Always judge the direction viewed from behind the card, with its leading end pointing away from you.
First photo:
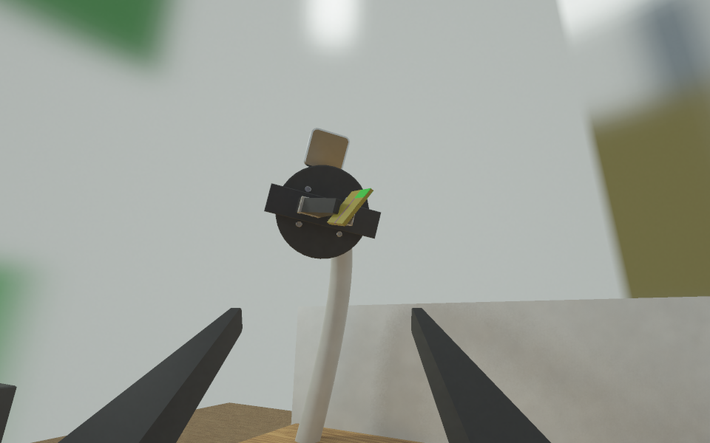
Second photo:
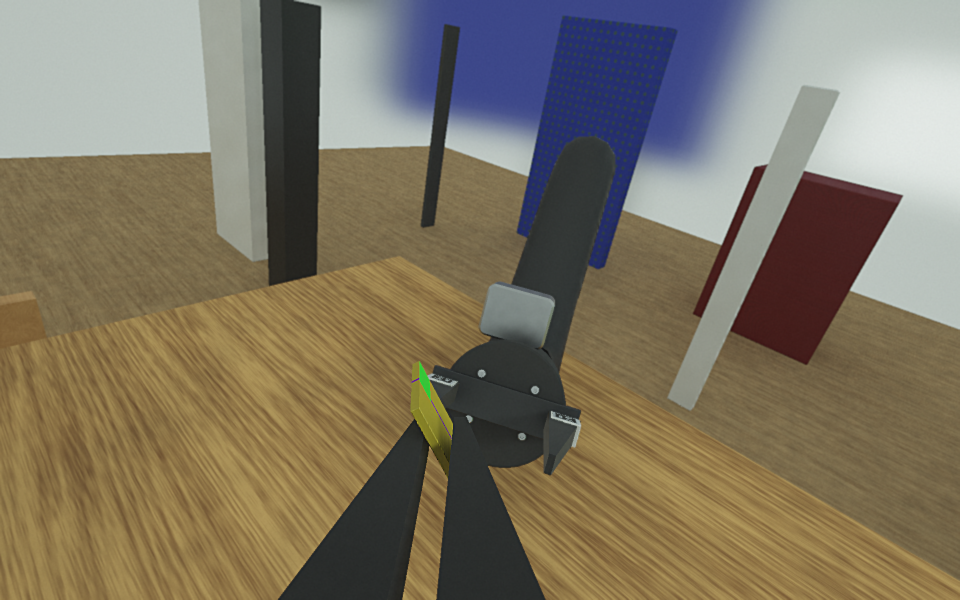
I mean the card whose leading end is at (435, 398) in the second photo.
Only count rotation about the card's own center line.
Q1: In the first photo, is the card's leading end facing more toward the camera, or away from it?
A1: toward

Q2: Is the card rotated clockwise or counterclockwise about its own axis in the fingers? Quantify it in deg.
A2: 26° counterclockwise
